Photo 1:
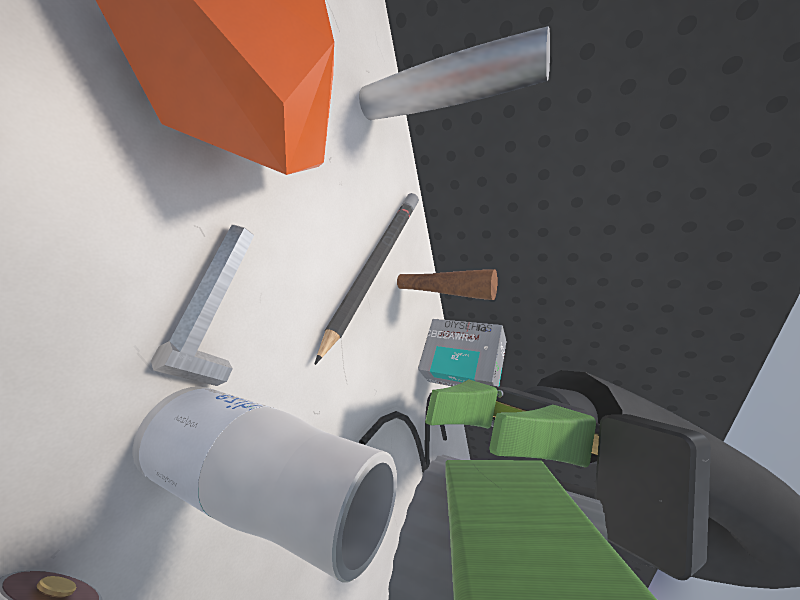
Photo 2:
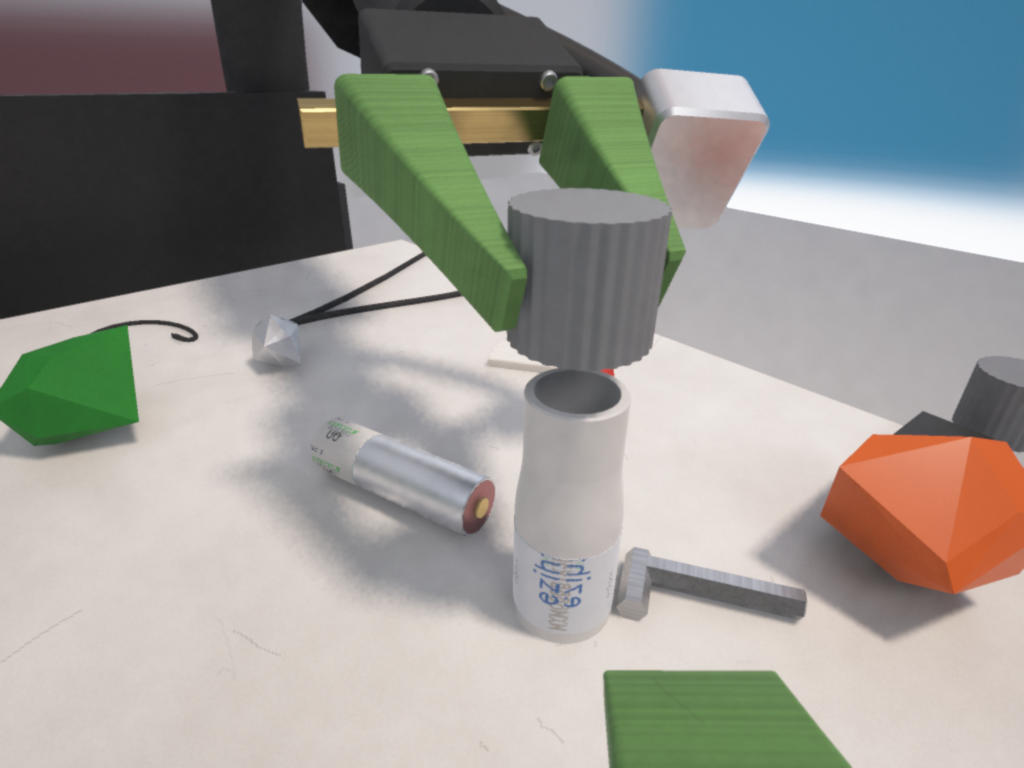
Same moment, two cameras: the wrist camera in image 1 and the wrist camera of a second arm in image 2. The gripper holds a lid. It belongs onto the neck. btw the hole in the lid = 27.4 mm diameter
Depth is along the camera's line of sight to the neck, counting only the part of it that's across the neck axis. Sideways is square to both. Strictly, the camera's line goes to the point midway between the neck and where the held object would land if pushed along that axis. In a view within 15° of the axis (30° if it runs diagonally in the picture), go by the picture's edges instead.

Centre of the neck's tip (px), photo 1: (371, 512)
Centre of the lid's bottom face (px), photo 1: (426, 541)
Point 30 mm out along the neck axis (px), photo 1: (510, 574)
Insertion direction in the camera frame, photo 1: [-0.88, -0.06, 0.47]
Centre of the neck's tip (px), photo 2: (577, 390)
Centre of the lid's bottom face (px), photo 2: (578, 337)
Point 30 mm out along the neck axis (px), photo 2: (586, 269)
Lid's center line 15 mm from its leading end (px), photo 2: (583, 273)
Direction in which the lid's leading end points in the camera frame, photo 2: [-0.02, 0.87, 0.49]
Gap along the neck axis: 14 mm
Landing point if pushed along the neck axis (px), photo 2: (575, 389)
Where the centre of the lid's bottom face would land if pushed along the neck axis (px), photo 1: (369, 516)
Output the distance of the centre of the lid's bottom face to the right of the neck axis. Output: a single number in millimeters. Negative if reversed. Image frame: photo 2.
-1
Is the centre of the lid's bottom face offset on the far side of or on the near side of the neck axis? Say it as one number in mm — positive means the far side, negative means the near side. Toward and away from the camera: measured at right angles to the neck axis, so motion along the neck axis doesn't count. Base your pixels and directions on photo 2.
0
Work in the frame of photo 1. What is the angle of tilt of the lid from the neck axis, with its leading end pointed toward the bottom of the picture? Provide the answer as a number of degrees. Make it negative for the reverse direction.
0
